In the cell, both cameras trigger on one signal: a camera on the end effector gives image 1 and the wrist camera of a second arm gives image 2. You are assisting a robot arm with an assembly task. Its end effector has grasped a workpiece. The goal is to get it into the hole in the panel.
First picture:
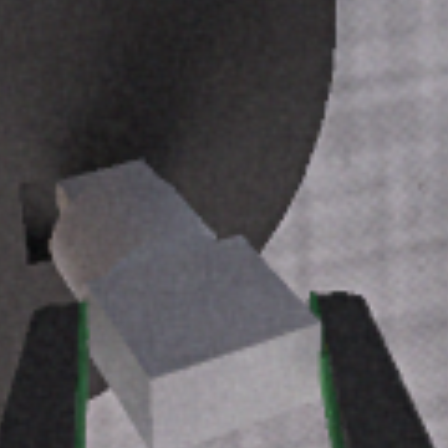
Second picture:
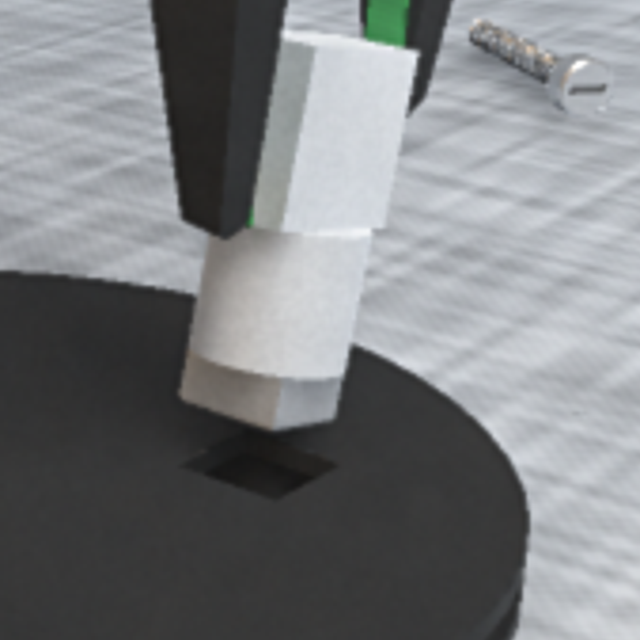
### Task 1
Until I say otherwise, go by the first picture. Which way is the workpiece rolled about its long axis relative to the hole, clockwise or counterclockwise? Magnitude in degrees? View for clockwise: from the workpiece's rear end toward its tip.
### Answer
0°
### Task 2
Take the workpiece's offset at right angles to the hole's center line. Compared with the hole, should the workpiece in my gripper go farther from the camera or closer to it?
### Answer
It should go farther from the camera.
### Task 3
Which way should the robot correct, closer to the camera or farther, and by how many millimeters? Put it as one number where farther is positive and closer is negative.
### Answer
+2.9 mm
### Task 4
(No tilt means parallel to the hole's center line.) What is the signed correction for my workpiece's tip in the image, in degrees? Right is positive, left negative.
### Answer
12°
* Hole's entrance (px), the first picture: [70, 218]
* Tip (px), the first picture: [101, 208]
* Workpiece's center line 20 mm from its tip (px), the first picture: [156, 281]
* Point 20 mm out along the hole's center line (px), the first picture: [91, 296]
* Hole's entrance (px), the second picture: [259, 463]
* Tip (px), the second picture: [256, 410]
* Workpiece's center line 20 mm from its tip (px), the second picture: [288, 245]
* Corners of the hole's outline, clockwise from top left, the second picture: [177, 464], [245, 429], [342, 462], [275, 499]
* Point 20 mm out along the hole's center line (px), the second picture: [270, 302]
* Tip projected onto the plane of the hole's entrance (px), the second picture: [254, 444]
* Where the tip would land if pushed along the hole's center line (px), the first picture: [96, 192]
